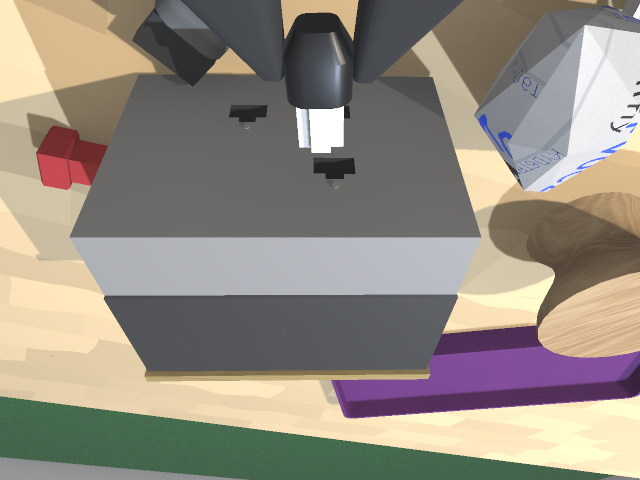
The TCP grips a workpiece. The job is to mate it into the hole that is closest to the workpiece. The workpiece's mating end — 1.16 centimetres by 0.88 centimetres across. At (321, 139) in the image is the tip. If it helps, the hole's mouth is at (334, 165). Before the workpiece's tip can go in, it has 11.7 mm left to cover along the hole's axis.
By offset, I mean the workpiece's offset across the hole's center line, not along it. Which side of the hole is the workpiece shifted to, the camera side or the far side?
The camera side, 2.9 mm.

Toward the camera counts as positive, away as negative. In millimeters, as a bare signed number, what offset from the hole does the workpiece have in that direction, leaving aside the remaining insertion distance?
2.9

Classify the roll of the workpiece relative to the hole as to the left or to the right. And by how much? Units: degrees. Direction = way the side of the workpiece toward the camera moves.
1° left

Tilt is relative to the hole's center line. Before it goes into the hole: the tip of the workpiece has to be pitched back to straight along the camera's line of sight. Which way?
Toward the lens

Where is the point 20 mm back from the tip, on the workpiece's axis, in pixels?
(319, 74)

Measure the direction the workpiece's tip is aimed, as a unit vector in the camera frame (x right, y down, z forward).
[0.03, 0.58, 0.82]

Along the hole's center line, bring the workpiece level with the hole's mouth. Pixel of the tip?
(320, 171)

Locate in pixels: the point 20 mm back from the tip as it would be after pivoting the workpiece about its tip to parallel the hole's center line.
(323, 70)
